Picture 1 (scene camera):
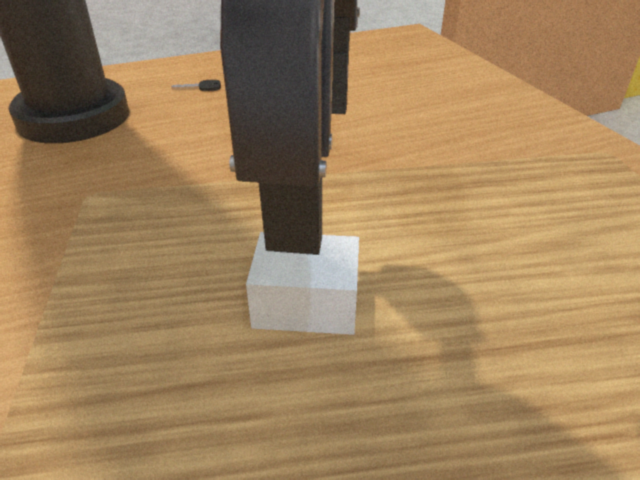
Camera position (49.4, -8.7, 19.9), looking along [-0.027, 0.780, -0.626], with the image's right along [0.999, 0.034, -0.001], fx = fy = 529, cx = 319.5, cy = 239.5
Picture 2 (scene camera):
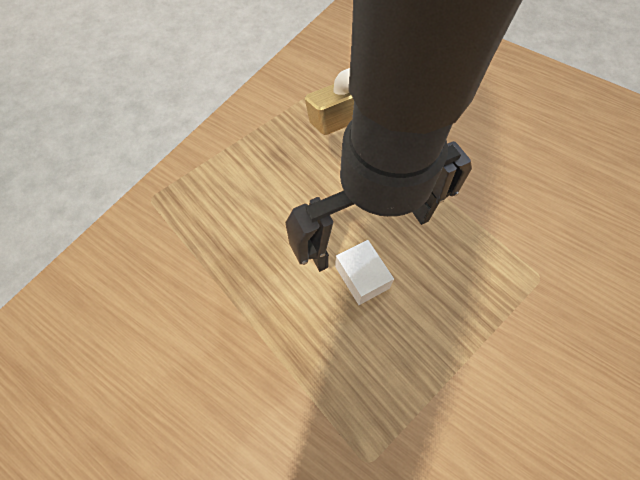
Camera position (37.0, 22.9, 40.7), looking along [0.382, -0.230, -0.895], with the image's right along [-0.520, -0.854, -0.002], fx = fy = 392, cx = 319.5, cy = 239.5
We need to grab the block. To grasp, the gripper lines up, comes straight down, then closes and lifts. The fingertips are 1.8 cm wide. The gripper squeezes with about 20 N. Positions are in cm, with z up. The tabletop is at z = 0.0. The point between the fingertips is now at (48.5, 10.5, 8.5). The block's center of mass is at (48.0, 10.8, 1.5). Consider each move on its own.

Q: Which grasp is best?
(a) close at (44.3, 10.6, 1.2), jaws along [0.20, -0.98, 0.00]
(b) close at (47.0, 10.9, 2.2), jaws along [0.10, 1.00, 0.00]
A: (b)

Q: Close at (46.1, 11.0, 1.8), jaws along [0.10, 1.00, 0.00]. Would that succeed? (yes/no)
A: yes

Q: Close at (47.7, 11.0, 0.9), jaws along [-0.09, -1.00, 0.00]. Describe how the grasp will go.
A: It's held firmly, and lifts cleanly.

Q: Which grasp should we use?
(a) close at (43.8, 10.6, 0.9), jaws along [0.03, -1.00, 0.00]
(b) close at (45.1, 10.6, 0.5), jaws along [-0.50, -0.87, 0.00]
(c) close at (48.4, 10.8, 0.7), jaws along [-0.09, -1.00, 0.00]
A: (c)

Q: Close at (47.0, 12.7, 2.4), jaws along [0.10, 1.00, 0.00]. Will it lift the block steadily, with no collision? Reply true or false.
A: true

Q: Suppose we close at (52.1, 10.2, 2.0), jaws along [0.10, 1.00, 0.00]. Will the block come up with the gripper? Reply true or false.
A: false
